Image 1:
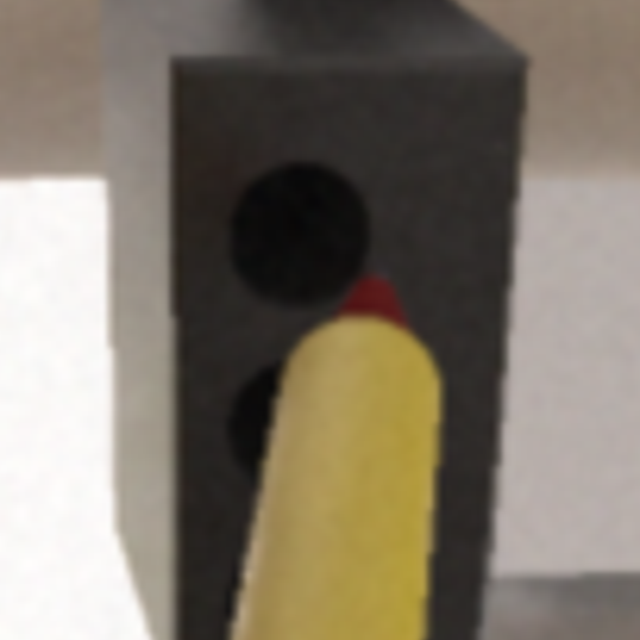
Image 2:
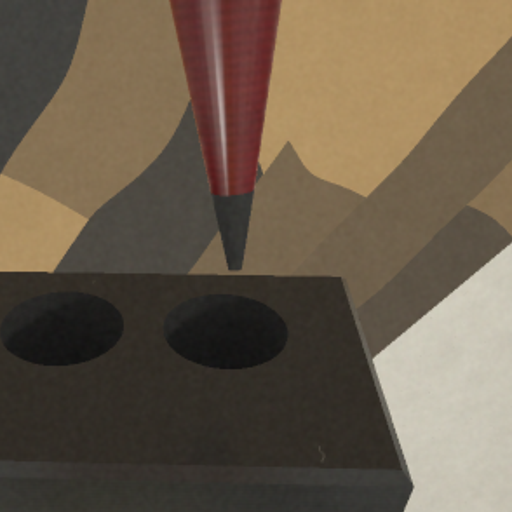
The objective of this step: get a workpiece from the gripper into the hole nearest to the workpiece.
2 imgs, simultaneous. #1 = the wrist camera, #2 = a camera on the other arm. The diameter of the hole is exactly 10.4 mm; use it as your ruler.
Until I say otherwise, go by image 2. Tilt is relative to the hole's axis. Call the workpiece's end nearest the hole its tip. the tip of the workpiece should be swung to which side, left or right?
left
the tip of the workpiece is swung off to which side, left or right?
right
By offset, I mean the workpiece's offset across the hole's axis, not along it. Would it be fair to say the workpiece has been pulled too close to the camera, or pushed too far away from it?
pulled
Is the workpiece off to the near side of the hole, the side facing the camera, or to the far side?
near
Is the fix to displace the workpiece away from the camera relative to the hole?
Yes
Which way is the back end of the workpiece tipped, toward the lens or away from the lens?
Away from the lens
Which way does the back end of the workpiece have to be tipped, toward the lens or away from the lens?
Toward the lens
